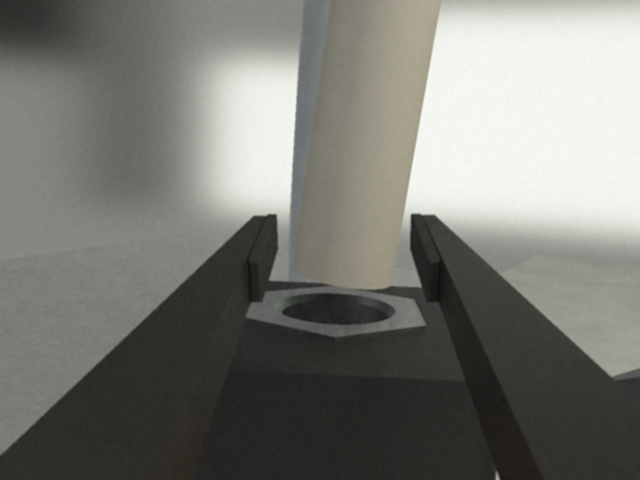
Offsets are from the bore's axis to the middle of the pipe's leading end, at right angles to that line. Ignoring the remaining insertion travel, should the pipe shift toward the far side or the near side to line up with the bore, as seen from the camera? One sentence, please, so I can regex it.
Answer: It should shift toward the near side.
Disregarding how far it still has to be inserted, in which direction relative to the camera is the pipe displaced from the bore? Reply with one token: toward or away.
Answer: away
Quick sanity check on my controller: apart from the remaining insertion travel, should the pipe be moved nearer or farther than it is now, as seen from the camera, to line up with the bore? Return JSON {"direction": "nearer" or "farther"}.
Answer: {"direction": "nearer"}
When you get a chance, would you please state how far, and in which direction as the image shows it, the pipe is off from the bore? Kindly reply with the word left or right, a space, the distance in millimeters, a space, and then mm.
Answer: right 1.4 mm
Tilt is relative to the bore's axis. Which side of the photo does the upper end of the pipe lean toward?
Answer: The right.
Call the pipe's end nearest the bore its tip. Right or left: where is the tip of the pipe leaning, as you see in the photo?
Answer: left
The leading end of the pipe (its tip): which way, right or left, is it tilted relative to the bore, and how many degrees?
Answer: Left, 6°
